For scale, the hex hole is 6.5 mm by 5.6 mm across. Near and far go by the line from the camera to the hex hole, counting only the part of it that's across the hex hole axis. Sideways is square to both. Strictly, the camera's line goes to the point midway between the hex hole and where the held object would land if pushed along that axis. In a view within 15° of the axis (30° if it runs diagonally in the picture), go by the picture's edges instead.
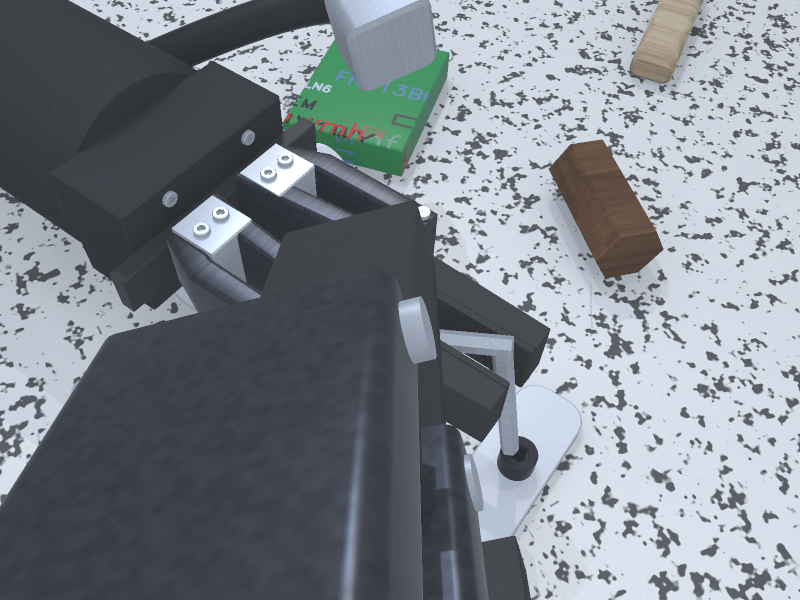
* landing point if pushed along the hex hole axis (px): (509, 449)

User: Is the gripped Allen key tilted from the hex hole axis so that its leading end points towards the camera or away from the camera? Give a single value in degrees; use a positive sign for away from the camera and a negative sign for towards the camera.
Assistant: -1.7
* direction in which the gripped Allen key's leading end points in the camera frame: [0.14, 0.66, 0.74]

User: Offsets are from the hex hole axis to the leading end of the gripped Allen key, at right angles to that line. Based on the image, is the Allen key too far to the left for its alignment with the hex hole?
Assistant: Yes

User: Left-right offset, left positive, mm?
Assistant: 3.3 mm

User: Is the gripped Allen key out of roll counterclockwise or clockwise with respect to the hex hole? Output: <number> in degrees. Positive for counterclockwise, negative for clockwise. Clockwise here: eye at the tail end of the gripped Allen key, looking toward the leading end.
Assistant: 22.6

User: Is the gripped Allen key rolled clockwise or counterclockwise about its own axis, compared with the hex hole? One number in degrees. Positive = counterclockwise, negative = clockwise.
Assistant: 22.6
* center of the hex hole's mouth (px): (519, 452)
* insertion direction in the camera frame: [-0.04, 0.59, 0.81]
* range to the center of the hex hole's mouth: 25.9 cm
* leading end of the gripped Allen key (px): (509, 448)

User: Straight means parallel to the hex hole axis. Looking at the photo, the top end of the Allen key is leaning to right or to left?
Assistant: left
